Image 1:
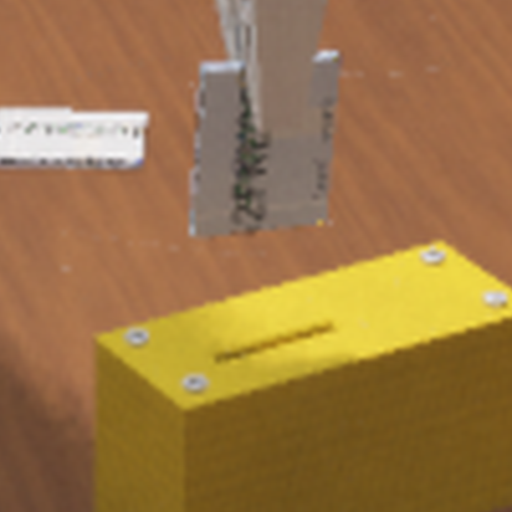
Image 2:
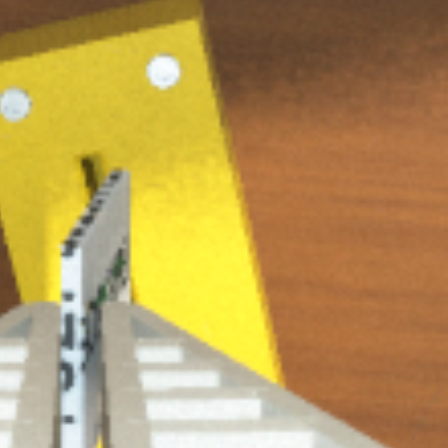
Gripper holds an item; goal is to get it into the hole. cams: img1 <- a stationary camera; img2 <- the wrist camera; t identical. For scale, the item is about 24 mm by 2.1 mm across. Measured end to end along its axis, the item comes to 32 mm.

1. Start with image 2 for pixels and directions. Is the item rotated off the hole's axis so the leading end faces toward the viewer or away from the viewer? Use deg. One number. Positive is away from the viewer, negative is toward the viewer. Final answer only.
-2.1

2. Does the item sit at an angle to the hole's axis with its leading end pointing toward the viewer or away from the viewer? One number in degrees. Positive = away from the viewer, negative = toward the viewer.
-2.1

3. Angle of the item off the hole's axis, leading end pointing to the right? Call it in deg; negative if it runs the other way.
4.9

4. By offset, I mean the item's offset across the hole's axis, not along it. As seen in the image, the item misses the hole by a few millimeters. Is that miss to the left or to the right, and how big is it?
To the right, 1.8 mm

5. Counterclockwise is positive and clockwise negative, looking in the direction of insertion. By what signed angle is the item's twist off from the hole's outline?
-13.4°

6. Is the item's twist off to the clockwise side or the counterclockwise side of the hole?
clockwise

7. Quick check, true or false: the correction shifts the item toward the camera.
False
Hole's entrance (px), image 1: [276, 340]
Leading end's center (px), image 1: [257, 228]
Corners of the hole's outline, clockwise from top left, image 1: [212, 354], [331, 320], [339, 326], [220, 360]
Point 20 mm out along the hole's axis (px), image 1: [279, 235]
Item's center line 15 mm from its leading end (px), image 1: [263, 151]
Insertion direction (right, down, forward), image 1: [-0.01, 0.82, 0.57]
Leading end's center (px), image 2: [121, 270]
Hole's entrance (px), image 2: [110, 248]
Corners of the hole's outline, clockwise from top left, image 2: [79, 159], [98, 155], [141, 333], [122, 337]
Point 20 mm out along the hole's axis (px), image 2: [100, 293]
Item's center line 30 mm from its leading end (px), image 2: [75, 361]
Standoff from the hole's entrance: 20.6 mm
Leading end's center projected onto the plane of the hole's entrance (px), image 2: [129, 225]
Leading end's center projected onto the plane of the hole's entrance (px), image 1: [255, 336]
